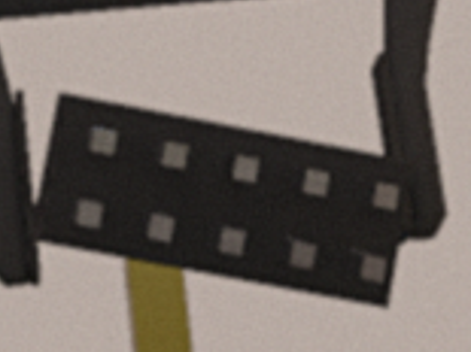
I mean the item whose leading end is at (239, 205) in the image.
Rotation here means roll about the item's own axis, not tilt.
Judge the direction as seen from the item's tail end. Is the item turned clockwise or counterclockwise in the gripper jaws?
Counterclockwise
